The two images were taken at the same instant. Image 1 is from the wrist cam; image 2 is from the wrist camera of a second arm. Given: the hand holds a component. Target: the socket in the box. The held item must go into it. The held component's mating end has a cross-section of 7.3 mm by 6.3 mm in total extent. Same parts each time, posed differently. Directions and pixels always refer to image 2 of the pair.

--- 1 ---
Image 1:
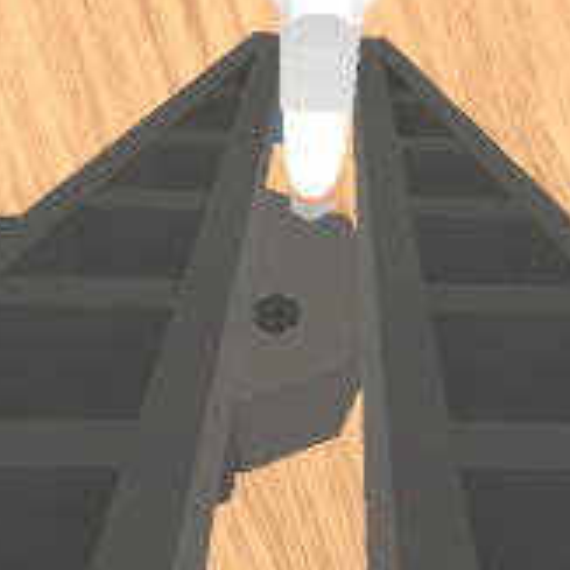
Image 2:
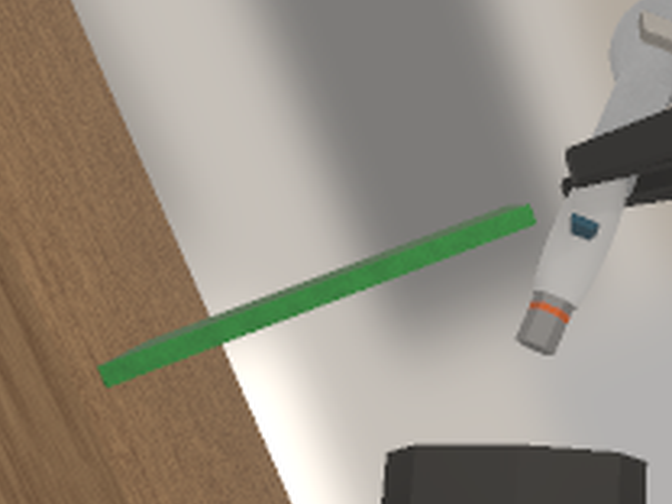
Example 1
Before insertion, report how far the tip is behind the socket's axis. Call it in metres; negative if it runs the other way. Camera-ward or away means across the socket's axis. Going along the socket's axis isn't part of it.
+0.0044

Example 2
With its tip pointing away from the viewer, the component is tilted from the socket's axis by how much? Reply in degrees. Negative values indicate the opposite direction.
0
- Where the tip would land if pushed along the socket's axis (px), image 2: [528, 461]
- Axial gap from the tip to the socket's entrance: 0.0192 m

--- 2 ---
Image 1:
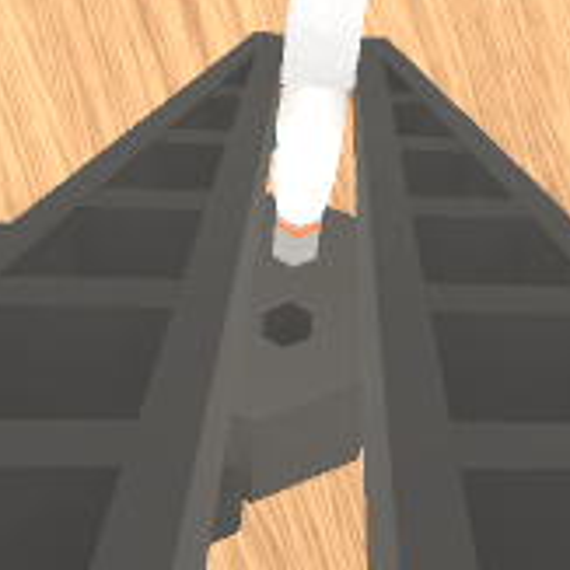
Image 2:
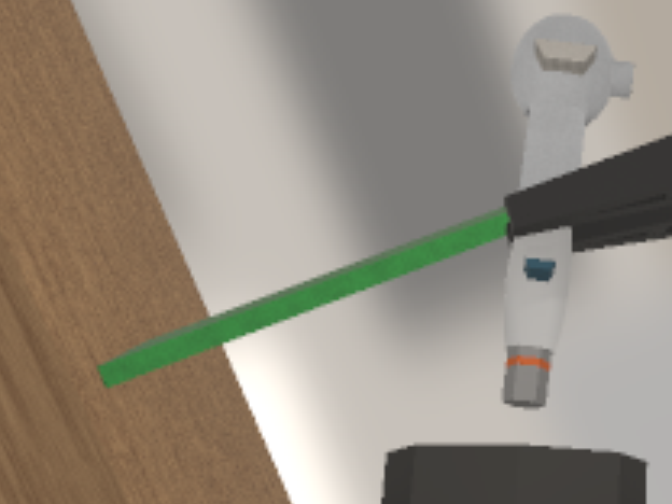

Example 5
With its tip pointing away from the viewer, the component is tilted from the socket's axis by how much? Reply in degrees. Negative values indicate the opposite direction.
-3
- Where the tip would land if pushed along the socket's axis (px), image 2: [520, 458]
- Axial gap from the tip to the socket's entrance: 0.0088 m

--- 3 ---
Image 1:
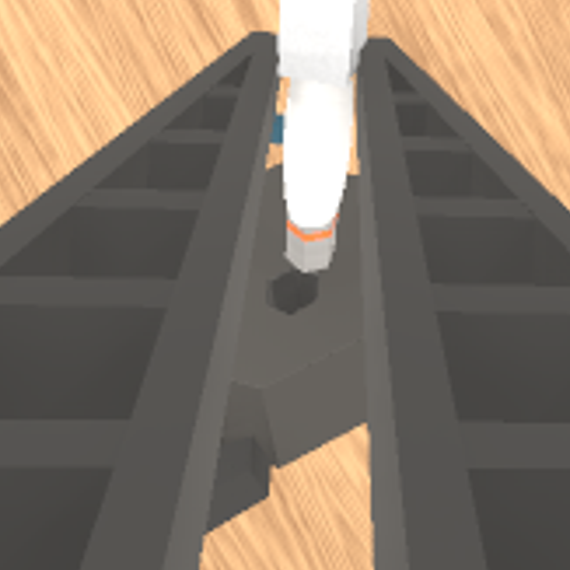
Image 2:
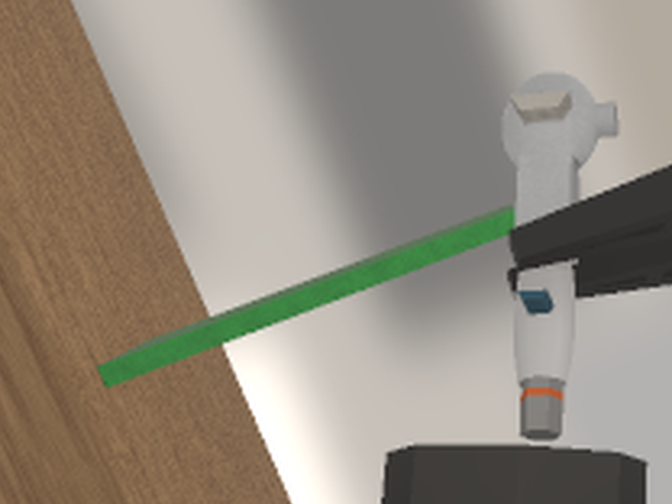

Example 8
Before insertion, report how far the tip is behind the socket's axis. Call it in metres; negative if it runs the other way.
+0.0030

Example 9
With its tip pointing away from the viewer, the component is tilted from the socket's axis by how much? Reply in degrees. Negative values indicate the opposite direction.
-11
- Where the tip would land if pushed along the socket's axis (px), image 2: [539, 460]
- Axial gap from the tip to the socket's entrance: 0.0041 m

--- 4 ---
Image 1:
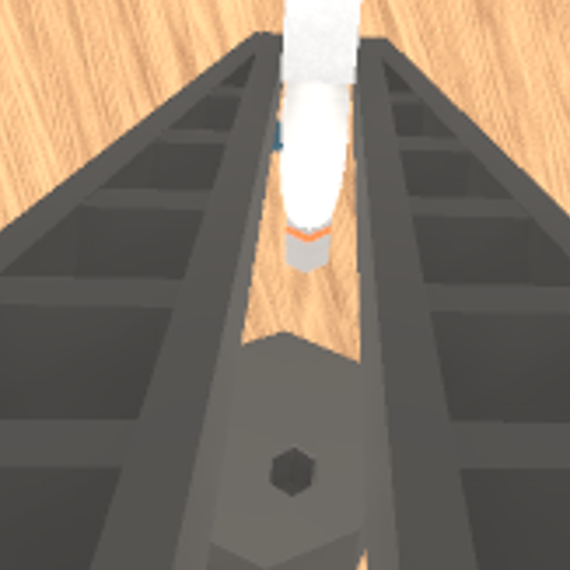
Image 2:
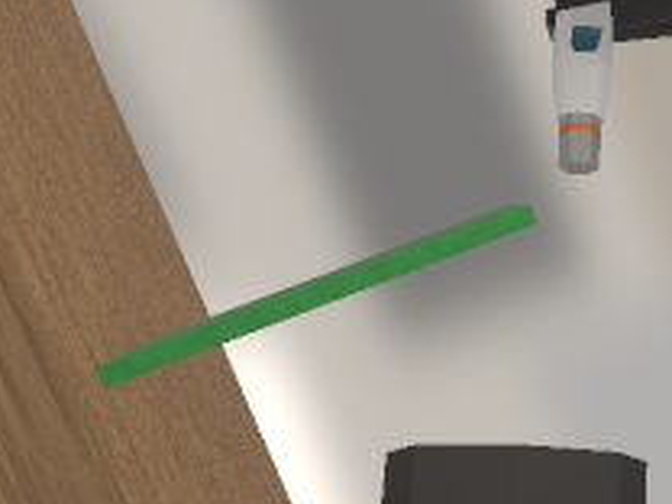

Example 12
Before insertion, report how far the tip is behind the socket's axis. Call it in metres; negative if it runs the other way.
-0.0022

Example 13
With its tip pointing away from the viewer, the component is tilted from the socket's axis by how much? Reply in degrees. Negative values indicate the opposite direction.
+3
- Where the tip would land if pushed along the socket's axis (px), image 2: [567, 459]
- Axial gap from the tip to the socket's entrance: 0.0500 m

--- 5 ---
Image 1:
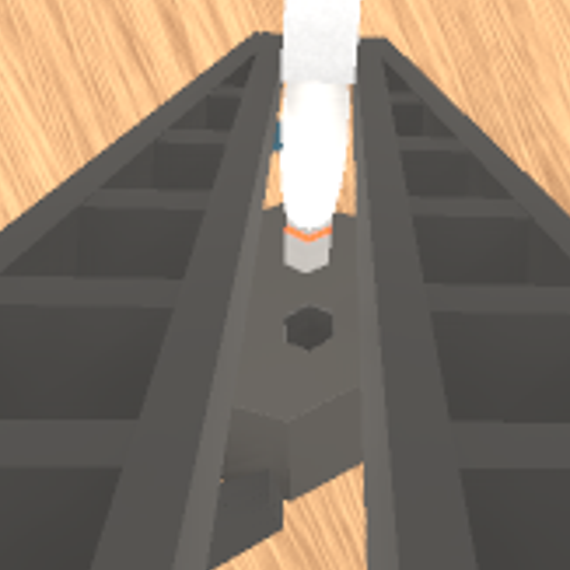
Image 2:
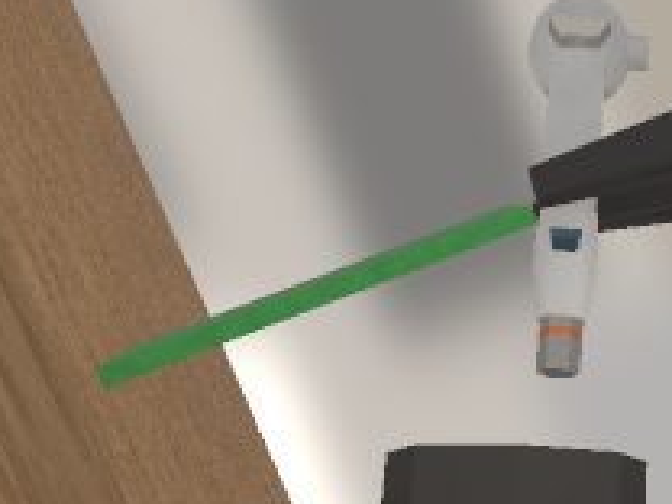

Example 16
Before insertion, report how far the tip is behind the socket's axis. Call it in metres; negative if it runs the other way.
0.0000

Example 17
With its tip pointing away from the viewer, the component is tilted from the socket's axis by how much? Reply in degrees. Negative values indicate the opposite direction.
-4
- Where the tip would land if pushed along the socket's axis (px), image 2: [553, 459]
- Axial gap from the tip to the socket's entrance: 0.0141 m

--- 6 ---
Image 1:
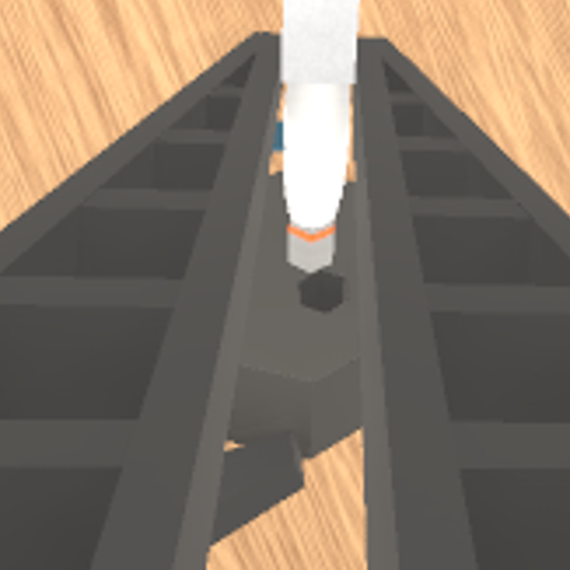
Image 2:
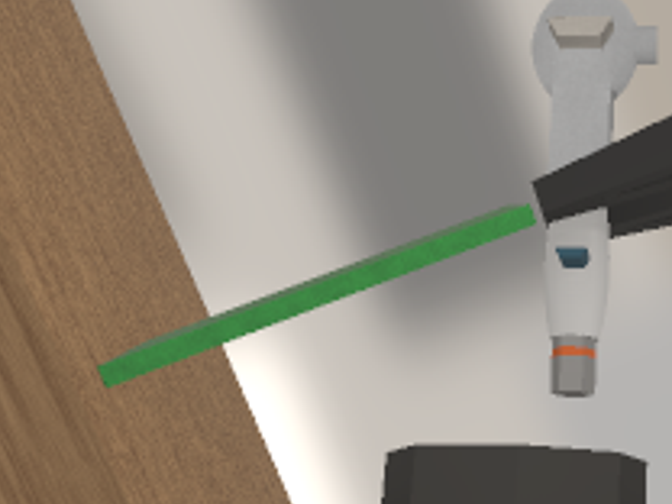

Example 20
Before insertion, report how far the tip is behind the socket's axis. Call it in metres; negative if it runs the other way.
-0.0025

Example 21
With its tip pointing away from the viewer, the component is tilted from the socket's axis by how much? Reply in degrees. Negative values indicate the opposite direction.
0
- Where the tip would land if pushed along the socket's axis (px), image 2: [570, 459]
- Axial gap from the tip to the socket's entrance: 0.0103 m
